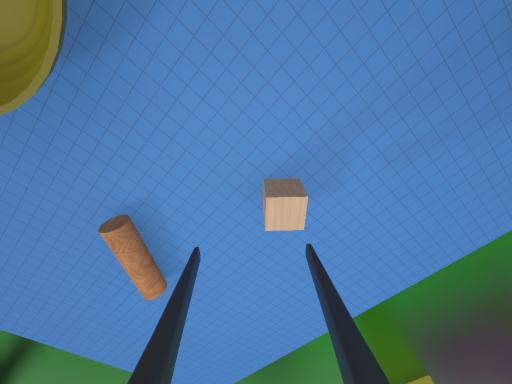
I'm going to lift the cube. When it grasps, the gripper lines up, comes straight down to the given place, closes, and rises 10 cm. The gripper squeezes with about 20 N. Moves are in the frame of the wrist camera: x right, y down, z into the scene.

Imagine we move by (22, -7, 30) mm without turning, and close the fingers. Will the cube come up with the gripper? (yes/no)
no

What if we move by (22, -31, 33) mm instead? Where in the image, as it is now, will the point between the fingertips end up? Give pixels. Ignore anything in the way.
(284, 194)

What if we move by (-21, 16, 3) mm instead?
(217, 276)

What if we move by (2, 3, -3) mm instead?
(255, 257)
